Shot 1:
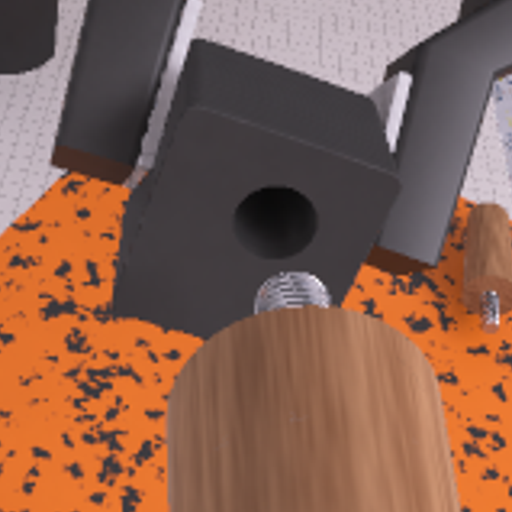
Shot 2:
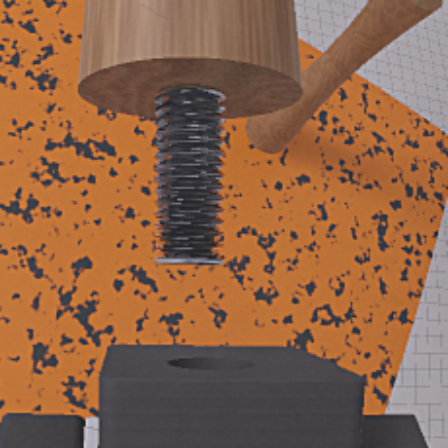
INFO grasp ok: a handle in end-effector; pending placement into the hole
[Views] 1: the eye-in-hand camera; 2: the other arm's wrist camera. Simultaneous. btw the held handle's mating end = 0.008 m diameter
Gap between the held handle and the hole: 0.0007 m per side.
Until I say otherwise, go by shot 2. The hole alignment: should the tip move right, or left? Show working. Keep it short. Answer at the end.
Tip at (188, 264), hole at (210, 363)
Gap along the axis ≈ 10.4 mm
Pushed straight in, it lands at (186, 359)
Its miss has a component of 24.8 px left
Scale that way ≈ 9.25 px/mm
Offset = 24.8 / 9.25 = 2.7 mm
So: Right

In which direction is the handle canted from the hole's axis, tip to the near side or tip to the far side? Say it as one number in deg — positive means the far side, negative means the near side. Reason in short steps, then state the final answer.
Tip at (188, 264)
30 mm back along its center line: (190, 6)
If it were straight, that would be at (190, 6)
The difference has a component of 0.0 px to the near side
At about 3.41 px/mm, that's 0.0 / 3.41 = 0.0 mm
Its back end leans asin(0.0 / 30) = 0° that way
So: 0
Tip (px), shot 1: (292, 301)
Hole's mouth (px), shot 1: (275, 223)
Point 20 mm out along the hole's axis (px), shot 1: (285, 328)
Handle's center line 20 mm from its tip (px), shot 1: (305, 426)
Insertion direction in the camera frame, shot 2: [-0.02, 1.00, 0.06]
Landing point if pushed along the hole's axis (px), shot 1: (286, 249)
